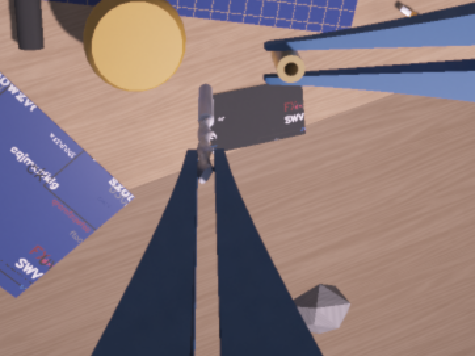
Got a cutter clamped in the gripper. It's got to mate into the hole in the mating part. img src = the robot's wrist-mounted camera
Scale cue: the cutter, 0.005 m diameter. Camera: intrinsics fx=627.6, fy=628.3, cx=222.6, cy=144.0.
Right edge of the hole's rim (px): (298, 67)
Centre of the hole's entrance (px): (291, 69)
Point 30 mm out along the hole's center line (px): (302, 93)
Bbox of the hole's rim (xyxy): [284, 62, 298, 75]
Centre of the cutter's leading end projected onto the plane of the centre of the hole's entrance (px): (205, 82)
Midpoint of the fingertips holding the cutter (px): (205, 157)
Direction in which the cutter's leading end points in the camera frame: [-0.03, -0.38, 0.93]
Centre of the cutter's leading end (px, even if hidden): (205, 89)
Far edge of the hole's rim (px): (292, 75)
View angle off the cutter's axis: 17°
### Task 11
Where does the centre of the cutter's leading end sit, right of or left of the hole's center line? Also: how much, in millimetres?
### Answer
32.4 mm left
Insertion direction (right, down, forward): [-0.03, -0.38, 0.93]
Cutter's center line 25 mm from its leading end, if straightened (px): (205, 112)
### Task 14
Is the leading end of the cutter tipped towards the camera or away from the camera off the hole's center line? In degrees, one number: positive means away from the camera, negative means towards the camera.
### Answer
0
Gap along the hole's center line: 9.1 mm
